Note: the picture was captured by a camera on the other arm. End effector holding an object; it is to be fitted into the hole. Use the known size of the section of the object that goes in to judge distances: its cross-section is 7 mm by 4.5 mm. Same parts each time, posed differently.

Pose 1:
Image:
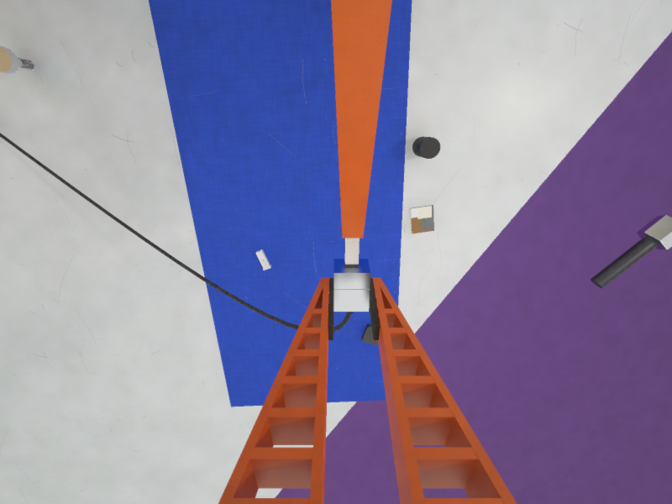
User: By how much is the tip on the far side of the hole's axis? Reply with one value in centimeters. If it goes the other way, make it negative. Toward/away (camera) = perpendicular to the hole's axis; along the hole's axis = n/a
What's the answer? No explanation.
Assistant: 0.00

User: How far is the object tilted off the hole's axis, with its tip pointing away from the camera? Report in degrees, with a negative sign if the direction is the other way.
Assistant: 0.0

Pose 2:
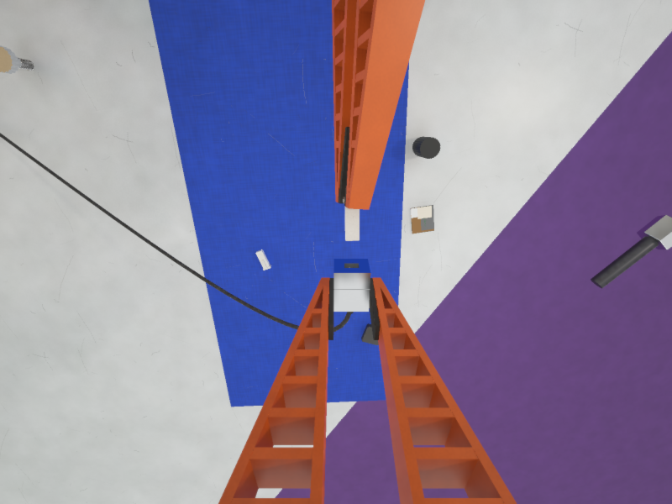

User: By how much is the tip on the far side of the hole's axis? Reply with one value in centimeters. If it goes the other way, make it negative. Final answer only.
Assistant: 0.02

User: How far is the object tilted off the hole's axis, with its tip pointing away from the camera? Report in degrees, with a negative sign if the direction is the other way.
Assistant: -1.3

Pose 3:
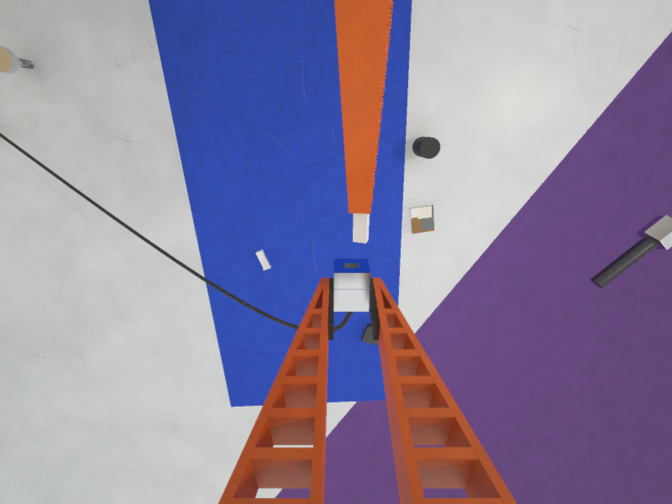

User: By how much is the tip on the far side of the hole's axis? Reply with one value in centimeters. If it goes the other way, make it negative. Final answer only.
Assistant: 0.05

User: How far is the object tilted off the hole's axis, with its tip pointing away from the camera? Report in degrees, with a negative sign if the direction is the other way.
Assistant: 0.1

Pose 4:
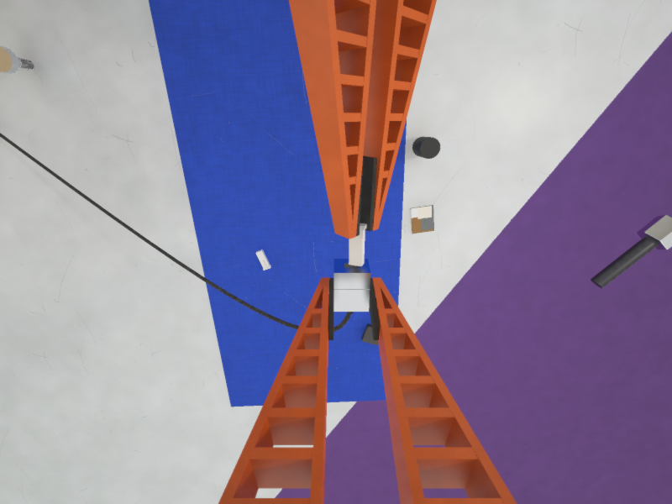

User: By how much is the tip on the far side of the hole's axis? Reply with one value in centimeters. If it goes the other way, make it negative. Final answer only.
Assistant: -0.21

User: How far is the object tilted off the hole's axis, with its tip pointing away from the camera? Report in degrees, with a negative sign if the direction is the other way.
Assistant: -5.5

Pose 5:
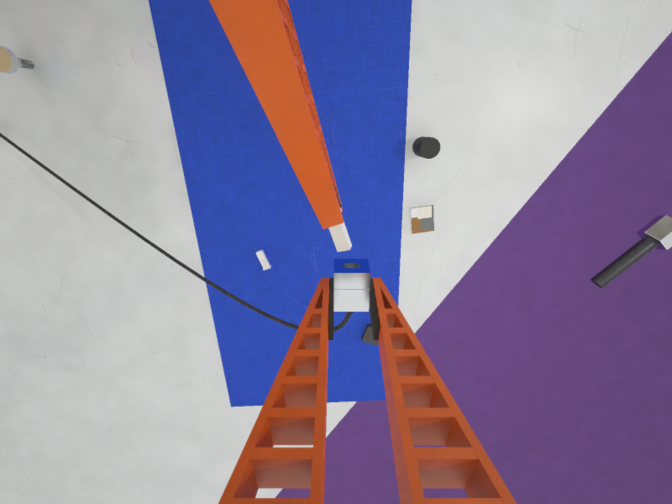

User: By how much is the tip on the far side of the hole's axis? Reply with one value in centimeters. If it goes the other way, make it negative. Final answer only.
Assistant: -0.09

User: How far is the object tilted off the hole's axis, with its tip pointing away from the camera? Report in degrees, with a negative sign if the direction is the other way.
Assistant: 3.4

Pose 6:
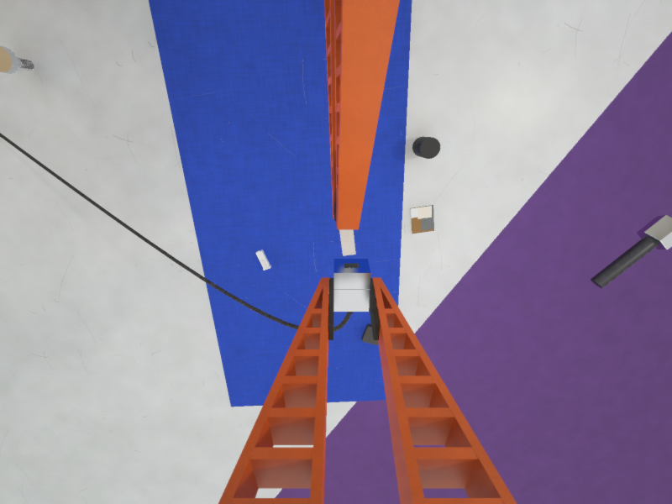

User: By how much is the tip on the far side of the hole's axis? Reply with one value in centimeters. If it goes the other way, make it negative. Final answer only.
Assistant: 0.48

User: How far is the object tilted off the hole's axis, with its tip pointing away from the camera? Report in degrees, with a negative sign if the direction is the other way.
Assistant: 6.6

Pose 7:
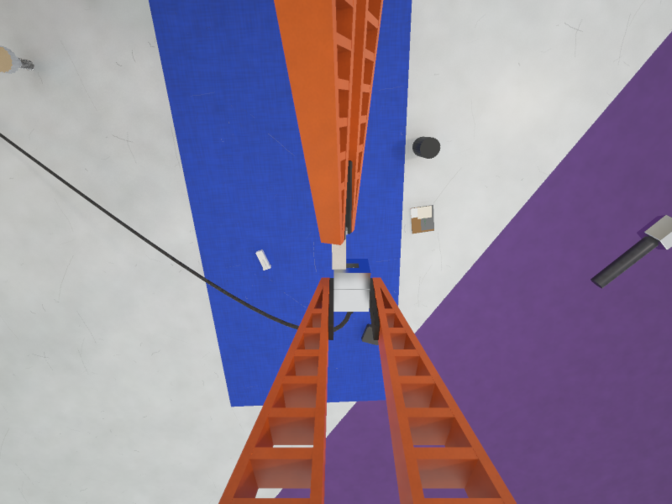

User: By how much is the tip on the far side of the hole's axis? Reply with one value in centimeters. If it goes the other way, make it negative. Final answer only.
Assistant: -0.33

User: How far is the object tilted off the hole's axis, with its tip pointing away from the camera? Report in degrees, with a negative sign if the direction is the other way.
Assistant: 0.7

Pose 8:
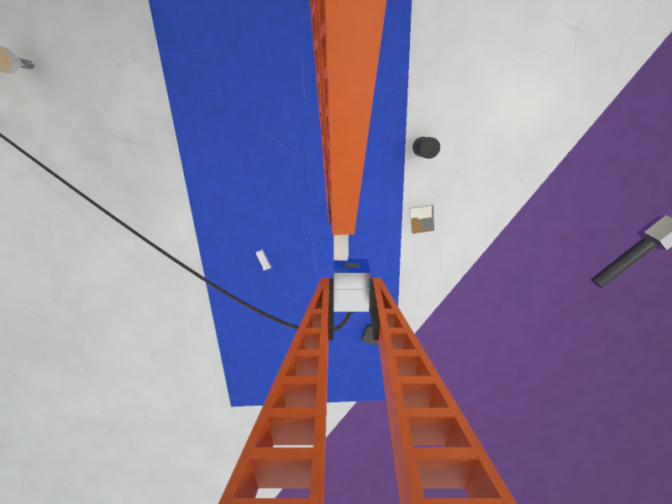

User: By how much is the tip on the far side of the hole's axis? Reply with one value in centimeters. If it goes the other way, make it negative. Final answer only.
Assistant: -0.09

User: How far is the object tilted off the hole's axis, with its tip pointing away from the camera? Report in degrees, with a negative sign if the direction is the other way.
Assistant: 1.8
